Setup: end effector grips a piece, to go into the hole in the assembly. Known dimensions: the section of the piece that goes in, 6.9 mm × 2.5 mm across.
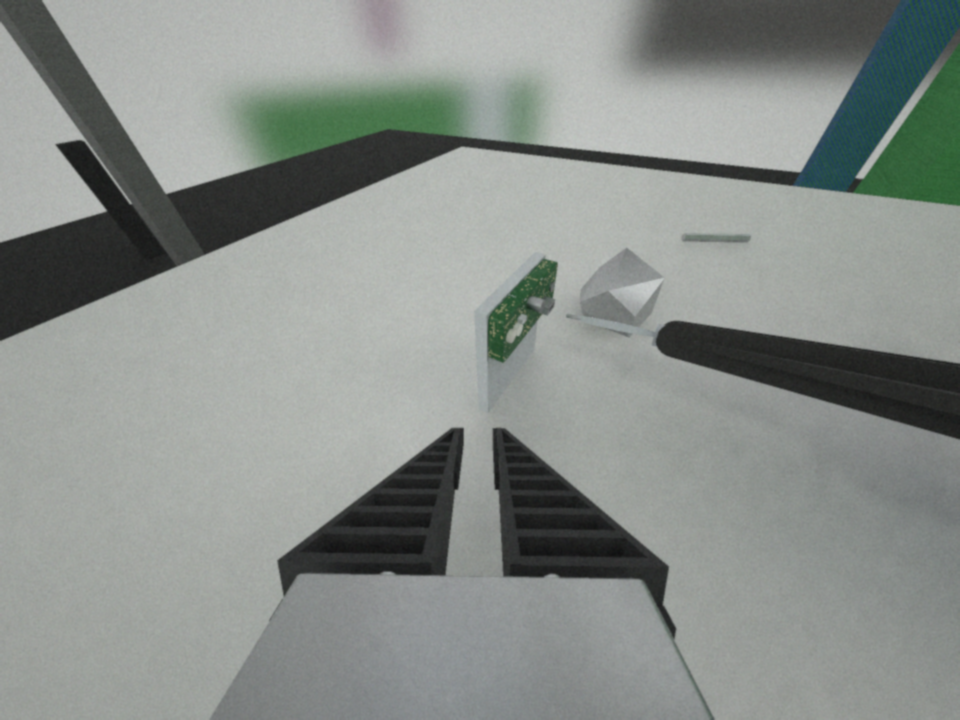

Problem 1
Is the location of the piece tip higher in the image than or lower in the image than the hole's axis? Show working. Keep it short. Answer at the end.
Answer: Leading end at (567, 315), hole at (551, 307)
Gap along the axis ≈ 10.6 mm
Pushed straight in, it lands at (551, 310)
Its miss has a component of 2.8 px down in the image
Scale that way ≈ 1.67 px/mm
Offset = 2.8 / 1.67 = 1.7 mm
Answer: Lower
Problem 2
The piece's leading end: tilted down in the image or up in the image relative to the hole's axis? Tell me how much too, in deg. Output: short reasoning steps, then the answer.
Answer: Leading end at (567, 315)
30 mm back along its center line: (619, 326)
If it were straight, that would be at (618, 331)
The difference has a component of 5.0 px up in the image
At about 1.82 px/mm, that's 5.0 / 1.82 = 2.7 mm
Its tail end leans asin(2.7 / 30) = 5° that way, so its leading end points down in the image
Answer: Down, 5 degrees
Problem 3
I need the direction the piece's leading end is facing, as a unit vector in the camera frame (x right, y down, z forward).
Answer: [-0.85, -0.27, 0.46]
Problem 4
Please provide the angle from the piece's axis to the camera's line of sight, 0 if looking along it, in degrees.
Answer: 75 degrees
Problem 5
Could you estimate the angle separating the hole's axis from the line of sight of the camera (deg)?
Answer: 75 degrees
